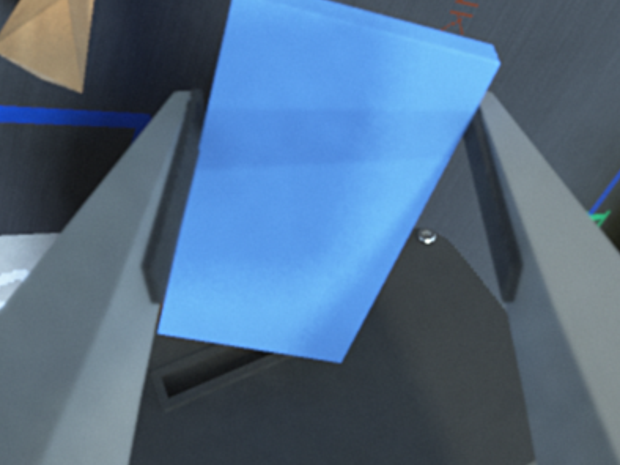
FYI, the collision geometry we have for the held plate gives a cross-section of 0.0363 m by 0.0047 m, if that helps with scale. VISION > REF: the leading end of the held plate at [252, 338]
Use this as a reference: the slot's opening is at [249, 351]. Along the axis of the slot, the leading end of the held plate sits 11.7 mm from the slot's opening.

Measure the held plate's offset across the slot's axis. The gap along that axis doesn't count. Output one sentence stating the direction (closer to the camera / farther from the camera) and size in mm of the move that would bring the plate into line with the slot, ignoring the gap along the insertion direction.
Move it 4 mm farther from the camera.
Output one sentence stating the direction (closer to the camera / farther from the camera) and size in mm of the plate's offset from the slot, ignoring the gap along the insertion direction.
The plate is 4 mm closer to the camera.
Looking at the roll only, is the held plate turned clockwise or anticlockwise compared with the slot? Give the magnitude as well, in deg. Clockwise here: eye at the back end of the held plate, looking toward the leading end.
26.6° clockwise
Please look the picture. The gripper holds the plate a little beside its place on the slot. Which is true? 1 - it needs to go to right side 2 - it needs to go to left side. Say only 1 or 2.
2
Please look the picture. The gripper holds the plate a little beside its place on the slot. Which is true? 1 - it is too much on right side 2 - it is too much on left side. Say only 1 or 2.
1
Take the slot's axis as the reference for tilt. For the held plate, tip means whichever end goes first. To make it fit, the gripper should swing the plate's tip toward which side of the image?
Right
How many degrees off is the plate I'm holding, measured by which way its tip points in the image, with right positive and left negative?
-15.6°
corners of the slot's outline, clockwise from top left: [160, 376], [322, 308], [332, 327], [168, 398]
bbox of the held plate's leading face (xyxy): [157, 313, 340, 363]
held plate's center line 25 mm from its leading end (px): [283, 257]
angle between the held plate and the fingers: 90.2°
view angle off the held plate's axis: 35.1°
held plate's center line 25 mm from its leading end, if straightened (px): [244, 259]
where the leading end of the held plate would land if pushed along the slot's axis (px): [255, 369]
